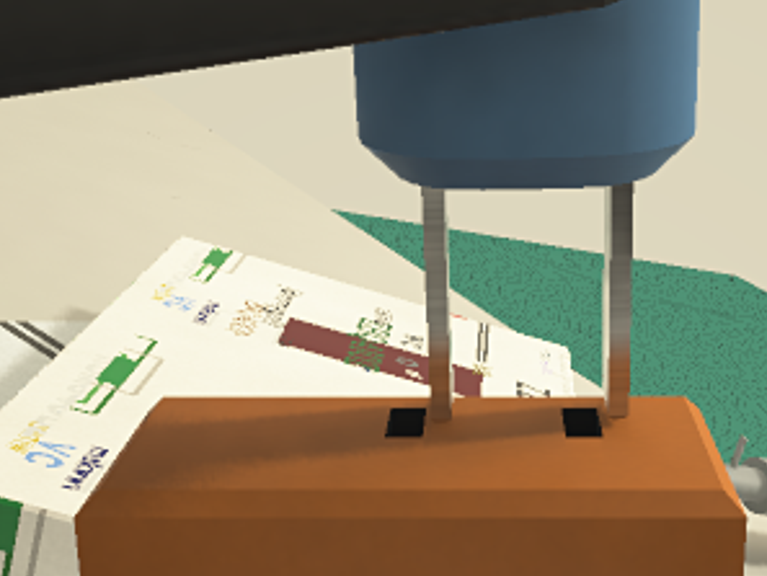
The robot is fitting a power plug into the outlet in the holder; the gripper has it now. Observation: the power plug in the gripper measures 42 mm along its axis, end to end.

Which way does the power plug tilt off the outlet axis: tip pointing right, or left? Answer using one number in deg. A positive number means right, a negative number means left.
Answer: 1
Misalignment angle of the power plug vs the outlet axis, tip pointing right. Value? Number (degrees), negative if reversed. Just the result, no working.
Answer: 1
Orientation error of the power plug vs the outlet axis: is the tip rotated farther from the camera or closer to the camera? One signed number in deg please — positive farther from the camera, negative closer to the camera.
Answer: 5
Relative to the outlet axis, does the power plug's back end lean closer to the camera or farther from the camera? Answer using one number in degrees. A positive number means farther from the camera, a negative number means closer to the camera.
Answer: -5
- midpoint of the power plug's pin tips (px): [528, 407]
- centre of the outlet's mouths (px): [493, 422]
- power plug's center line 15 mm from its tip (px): [526, 203]
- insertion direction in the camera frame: [0.00, 0.92, 0.38]
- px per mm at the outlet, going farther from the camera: 4.0
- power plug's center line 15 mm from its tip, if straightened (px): [530, 199]
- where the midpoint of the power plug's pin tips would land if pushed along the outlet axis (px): [528, 414]
